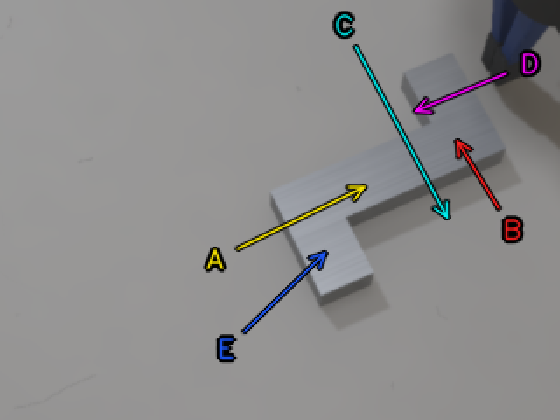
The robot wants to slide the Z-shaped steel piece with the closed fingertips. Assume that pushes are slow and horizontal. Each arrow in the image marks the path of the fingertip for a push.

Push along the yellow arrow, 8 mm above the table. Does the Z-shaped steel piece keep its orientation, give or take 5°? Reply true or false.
true
